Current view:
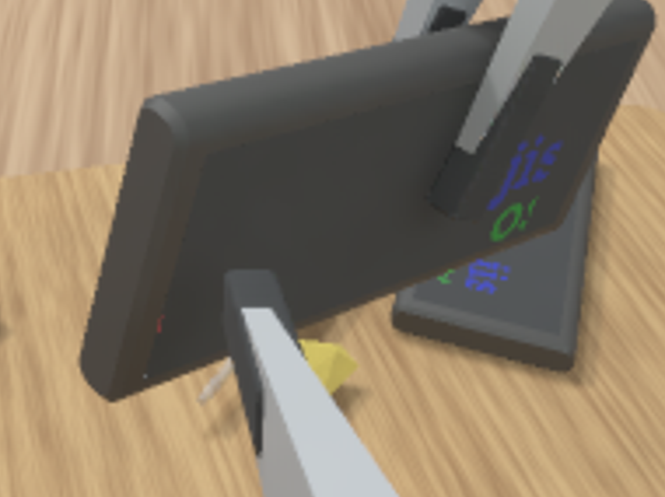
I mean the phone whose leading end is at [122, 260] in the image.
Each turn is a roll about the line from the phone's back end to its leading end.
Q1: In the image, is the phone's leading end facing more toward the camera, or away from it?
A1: toward

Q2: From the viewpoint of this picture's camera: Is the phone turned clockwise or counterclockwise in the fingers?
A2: clockwise

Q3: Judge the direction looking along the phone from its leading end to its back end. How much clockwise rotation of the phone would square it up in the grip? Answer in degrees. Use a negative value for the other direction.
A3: -5
